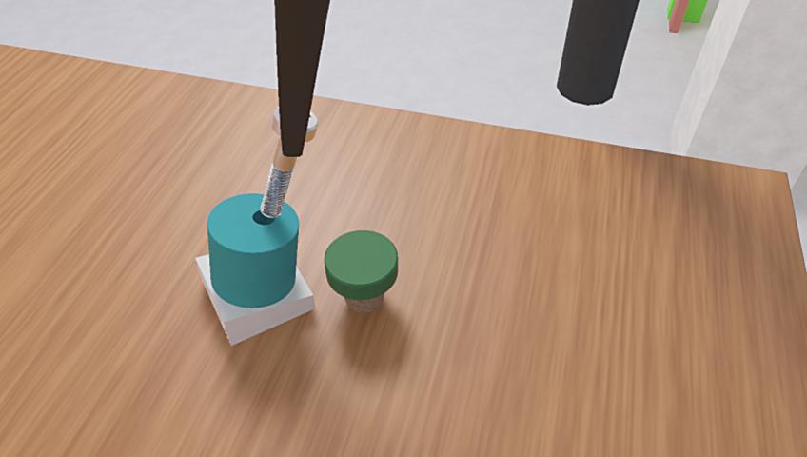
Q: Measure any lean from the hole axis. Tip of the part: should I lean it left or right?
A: Right.

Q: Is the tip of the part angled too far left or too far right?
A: Too far left

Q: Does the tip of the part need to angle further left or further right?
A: Further right

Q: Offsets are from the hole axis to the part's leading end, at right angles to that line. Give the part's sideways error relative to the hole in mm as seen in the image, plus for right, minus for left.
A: +3.4 mm

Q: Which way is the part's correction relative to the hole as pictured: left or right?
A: Left
